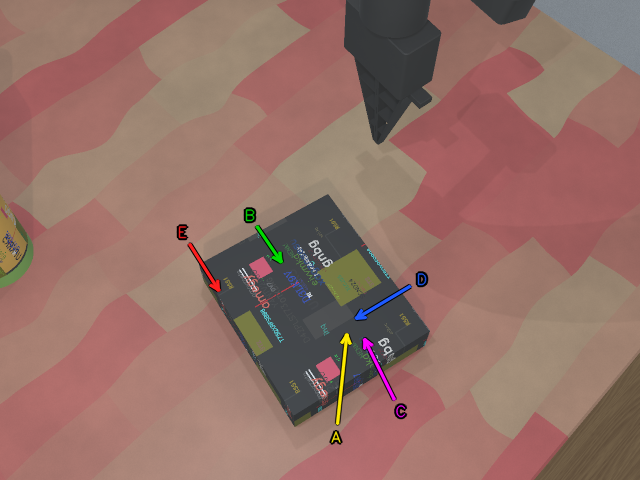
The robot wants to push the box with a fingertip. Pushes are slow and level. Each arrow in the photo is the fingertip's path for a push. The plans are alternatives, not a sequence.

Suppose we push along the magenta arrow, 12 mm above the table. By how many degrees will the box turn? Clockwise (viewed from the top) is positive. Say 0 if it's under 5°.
-9

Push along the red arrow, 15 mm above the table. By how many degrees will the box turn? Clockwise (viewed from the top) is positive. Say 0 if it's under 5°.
-10

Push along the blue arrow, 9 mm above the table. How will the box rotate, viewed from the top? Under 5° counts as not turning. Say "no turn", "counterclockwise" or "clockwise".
clockwise
